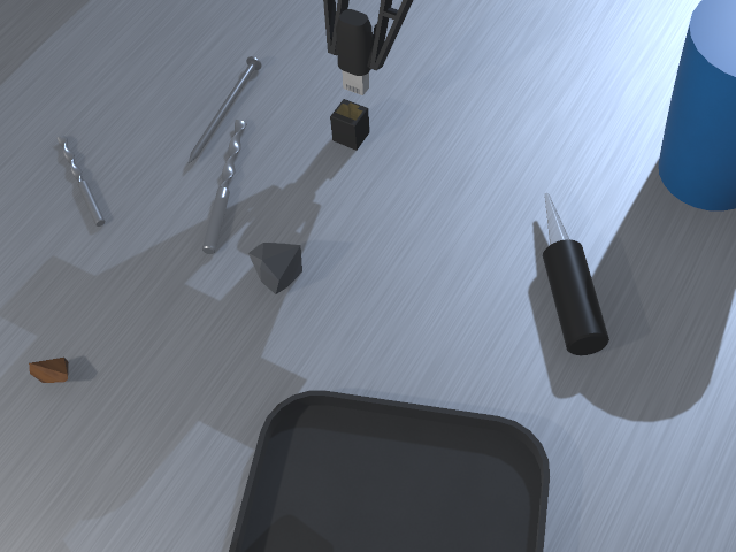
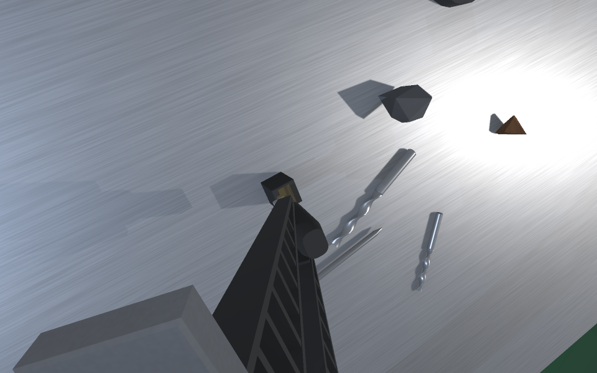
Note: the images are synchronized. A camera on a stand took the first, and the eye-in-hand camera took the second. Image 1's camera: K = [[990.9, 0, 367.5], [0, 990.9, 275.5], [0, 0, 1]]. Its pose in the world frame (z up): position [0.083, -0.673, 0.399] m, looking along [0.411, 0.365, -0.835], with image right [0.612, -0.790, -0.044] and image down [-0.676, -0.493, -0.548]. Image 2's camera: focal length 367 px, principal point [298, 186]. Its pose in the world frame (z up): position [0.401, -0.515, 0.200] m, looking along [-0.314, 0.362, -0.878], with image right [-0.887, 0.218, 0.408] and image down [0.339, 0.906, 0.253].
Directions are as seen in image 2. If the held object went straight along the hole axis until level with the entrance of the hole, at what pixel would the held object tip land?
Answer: [275, 202]
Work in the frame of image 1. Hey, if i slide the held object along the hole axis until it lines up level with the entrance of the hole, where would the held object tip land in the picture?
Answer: [357, 102]
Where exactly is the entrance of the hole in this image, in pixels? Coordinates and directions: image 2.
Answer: [287, 196]
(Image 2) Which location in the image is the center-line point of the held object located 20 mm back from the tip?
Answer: [295, 221]
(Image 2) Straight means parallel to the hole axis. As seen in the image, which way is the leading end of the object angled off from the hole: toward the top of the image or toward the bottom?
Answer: top
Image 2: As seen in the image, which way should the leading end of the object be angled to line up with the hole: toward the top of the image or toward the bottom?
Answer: bottom
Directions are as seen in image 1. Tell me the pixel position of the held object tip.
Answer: [356, 88]
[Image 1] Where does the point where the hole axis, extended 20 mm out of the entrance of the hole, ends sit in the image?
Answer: [346, 84]
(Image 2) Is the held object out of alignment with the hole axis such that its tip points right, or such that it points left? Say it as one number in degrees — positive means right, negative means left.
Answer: +3
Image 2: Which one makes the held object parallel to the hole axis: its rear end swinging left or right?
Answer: right
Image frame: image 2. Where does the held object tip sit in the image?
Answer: [282, 207]
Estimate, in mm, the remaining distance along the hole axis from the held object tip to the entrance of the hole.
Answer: 10.0 mm
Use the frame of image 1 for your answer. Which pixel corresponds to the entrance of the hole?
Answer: [349, 111]
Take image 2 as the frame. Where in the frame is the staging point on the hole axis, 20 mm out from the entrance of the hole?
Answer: [302, 207]
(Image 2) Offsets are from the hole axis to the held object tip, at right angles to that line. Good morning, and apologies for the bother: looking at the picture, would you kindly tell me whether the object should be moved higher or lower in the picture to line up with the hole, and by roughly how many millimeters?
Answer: Higher, by 2.5 mm
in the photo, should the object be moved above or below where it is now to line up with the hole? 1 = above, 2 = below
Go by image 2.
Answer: 1
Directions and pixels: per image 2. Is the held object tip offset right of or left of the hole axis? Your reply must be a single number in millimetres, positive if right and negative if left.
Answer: -7.3
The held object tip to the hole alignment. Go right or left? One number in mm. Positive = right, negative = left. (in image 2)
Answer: +7.3
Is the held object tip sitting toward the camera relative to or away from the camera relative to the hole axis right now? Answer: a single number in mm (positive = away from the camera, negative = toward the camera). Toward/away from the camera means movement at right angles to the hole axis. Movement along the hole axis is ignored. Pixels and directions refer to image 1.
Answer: +6.2
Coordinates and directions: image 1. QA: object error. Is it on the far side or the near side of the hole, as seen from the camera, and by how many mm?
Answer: Far side, 6.2 mm
